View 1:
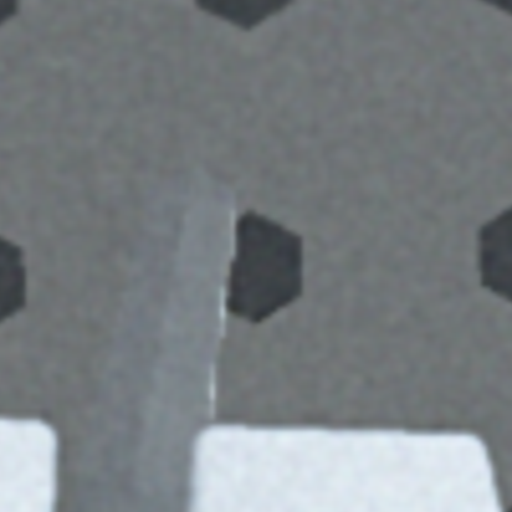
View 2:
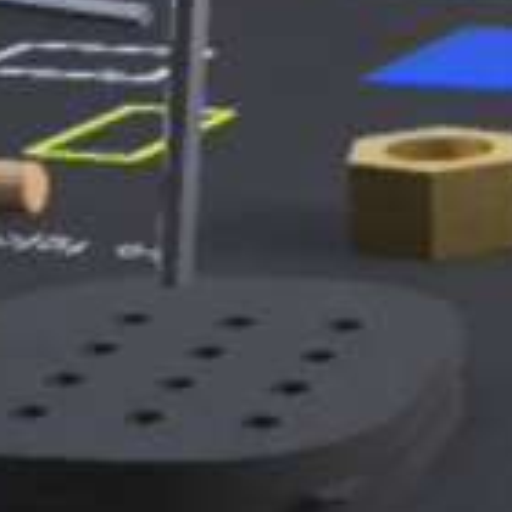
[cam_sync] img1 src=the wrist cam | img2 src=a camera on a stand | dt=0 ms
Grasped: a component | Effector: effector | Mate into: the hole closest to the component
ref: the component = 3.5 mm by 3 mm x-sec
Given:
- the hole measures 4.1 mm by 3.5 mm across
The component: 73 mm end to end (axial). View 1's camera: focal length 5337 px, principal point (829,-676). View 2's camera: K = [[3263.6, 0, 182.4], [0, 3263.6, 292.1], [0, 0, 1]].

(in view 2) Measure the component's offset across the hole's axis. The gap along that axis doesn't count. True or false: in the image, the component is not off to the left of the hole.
False
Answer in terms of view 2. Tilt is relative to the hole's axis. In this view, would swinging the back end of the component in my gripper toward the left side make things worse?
No
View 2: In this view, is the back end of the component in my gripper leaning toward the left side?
No
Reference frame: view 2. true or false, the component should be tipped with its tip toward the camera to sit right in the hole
true
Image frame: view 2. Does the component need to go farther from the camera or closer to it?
Farther from the camera, by 1.2 mm.
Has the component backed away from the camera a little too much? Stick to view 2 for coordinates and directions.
No
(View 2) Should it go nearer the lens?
No
